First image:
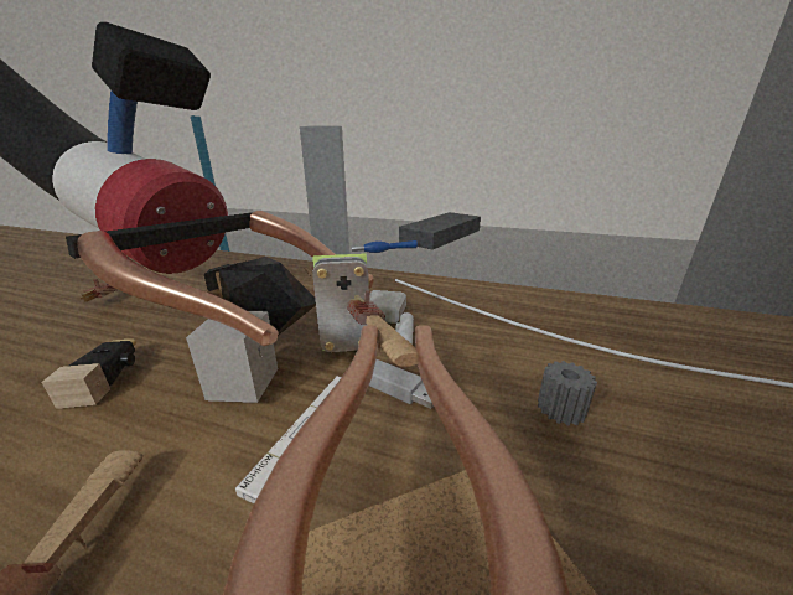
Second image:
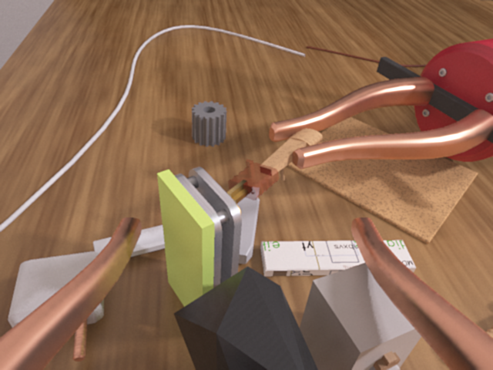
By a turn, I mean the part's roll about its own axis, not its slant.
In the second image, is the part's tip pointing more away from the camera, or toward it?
Toward
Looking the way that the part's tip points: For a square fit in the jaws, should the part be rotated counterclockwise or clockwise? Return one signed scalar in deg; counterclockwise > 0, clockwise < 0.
12
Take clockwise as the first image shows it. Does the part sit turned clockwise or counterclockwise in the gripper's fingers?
Clockwise
